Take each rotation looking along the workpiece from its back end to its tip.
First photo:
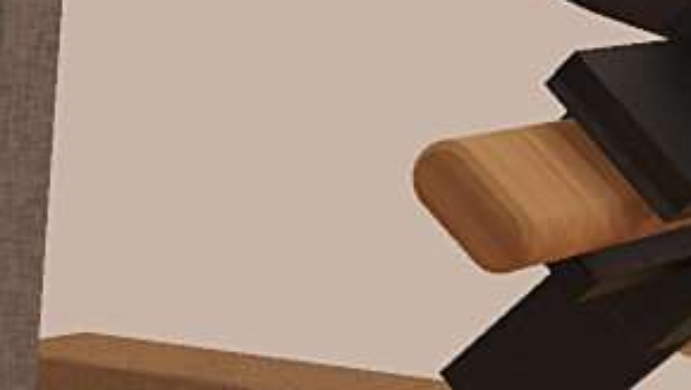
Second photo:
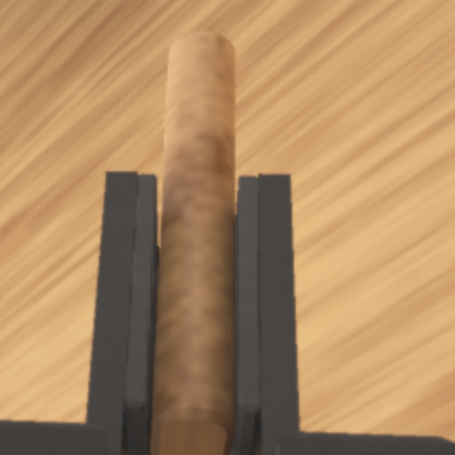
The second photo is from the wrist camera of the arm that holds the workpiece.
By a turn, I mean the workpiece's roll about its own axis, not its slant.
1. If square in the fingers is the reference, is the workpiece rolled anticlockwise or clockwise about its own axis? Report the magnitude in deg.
3° clockwise
